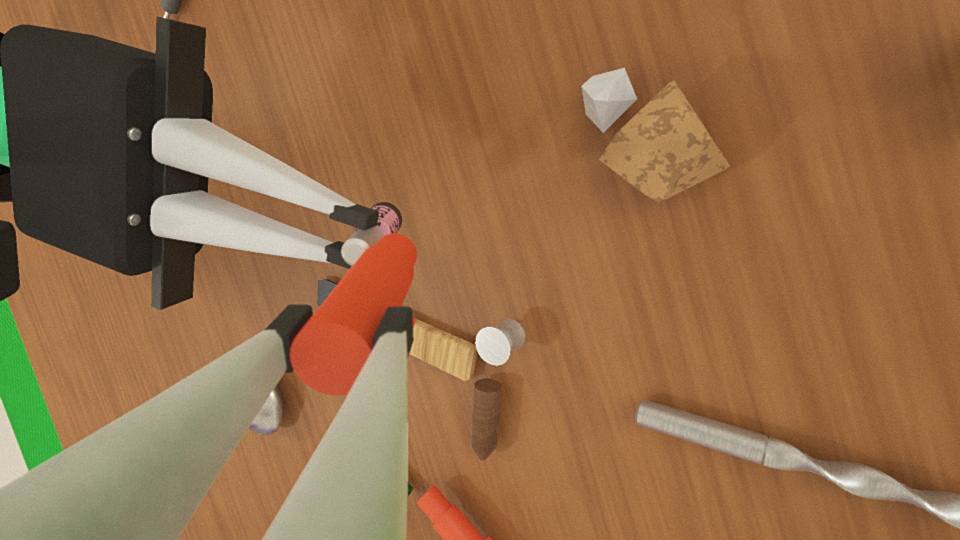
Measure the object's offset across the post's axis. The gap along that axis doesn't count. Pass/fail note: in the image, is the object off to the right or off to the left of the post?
Off to the right

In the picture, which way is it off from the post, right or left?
right
